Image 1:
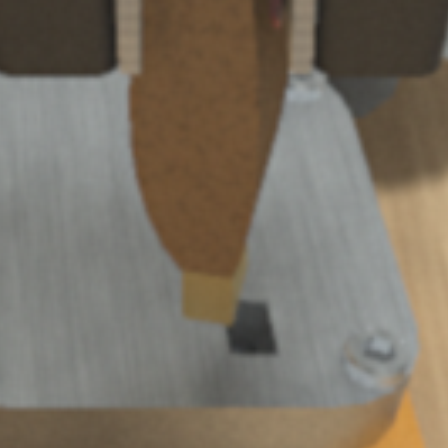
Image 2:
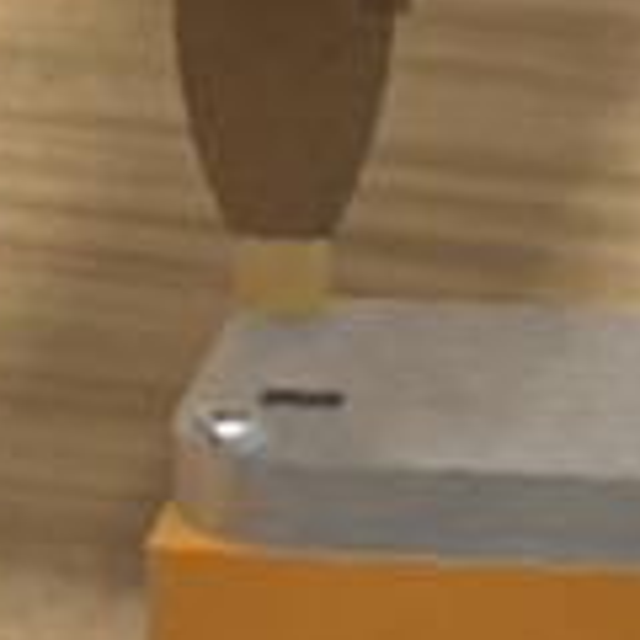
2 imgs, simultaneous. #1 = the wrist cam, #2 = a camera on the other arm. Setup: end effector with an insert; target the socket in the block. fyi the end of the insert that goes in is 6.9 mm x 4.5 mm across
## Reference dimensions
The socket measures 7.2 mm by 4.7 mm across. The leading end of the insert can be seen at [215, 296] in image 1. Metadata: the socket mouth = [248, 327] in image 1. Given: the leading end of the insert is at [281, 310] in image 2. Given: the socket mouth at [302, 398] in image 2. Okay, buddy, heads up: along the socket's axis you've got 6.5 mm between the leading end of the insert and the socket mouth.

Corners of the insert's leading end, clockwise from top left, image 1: [199, 266], [246, 273], [231, 327], [182, 319]
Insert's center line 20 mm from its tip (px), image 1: [215, 129]
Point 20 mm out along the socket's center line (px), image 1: [287, 168]
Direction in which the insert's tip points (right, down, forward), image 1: [0.00, 0.73, 0.68]
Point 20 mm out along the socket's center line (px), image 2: [303, 173]
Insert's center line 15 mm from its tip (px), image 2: [283, 139]
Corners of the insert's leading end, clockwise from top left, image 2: [234, 310], [258, 305], [327, 310], [304, 315]
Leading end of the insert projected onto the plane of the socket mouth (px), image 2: [280, 381]
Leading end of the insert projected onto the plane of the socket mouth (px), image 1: [204, 345]
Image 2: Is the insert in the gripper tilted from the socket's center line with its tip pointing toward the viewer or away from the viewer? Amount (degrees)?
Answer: 9° toward
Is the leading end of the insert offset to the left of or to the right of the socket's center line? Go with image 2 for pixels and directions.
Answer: Left
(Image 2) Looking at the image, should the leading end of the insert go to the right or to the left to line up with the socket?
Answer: Right
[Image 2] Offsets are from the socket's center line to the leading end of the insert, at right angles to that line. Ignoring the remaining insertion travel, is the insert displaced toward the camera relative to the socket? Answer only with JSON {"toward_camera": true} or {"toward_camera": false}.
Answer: {"toward_camera": false}
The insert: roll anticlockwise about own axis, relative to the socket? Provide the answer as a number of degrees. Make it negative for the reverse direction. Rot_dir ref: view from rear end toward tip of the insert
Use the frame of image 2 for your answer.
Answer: -20
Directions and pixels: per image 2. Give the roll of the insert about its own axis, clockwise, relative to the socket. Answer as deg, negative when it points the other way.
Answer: 20
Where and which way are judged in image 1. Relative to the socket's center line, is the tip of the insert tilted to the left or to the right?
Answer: Right
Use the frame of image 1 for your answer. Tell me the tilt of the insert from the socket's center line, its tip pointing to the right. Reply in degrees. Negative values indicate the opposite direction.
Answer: 9
